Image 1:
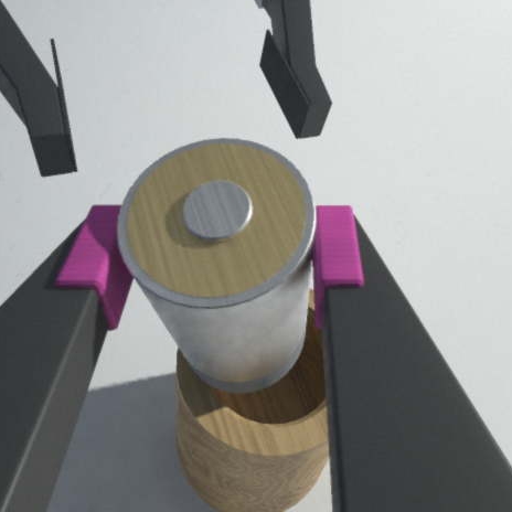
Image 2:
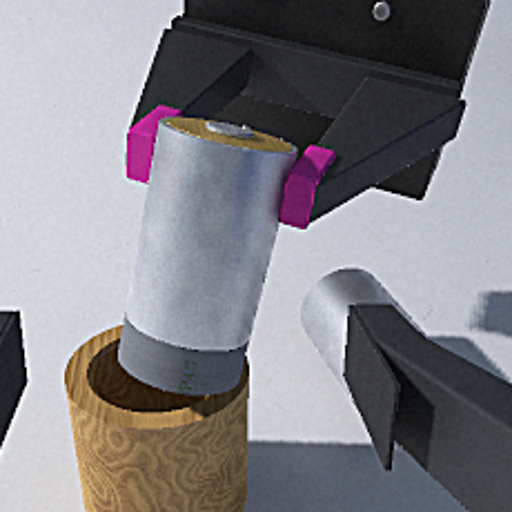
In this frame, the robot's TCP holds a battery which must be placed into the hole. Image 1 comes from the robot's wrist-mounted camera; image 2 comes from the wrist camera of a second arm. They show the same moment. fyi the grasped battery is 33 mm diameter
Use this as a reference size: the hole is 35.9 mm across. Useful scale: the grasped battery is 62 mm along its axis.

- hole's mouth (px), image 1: [272, 354]
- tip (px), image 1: [244, 328]
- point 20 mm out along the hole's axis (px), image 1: [282, 311]
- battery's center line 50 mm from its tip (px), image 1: [224, 242]
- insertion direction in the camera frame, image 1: [-0.17, 0.76, 0.63]
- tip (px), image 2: [178, 366]
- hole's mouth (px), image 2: [156, 368]
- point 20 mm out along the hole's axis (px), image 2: [152, 307]
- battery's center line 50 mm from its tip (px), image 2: [219, 180]
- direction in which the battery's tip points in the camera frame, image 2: [-0.20, 0.88, 0.44]
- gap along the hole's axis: 6 mm
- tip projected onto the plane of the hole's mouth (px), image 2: [179, 382]
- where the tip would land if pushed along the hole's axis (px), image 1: [242, 339]
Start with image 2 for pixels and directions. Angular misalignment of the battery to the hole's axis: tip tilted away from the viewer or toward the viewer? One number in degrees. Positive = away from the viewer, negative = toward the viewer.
-10
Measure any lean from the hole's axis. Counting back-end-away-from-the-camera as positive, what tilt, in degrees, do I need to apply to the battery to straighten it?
-10 degrees
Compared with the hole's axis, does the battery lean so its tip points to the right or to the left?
left
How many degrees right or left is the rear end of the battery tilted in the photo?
14° right.
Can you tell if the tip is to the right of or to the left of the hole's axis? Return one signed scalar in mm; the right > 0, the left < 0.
6
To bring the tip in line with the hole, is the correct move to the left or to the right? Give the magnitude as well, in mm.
left, 6 mm
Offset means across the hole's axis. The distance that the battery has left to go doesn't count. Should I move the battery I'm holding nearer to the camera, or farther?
I should move it farther.
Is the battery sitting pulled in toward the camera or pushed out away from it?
Pulled in toward the camera, 7 mm.
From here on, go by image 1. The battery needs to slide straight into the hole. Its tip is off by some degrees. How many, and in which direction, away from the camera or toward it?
16 degrees, away from the camera.
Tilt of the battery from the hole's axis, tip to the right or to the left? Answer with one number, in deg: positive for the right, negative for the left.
6
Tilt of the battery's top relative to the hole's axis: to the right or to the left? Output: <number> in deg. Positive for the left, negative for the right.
6
